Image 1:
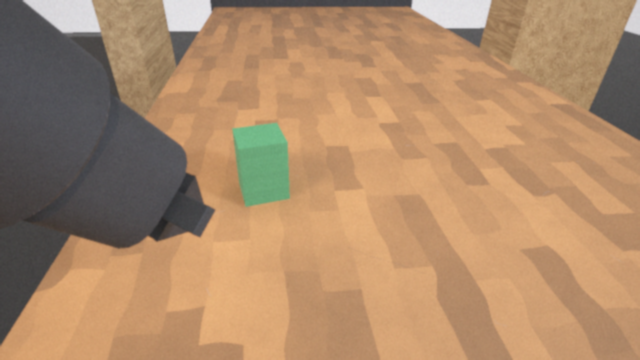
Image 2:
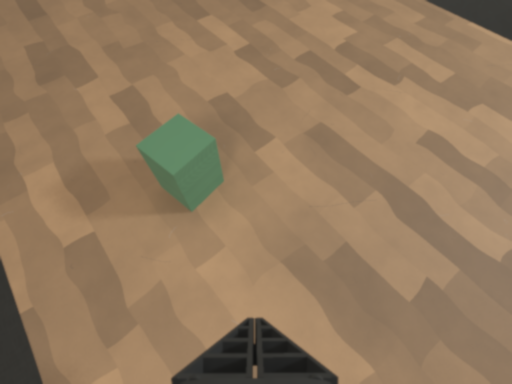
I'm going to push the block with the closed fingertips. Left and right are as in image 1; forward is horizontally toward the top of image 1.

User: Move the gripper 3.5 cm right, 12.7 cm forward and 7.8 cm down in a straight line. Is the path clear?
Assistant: No.
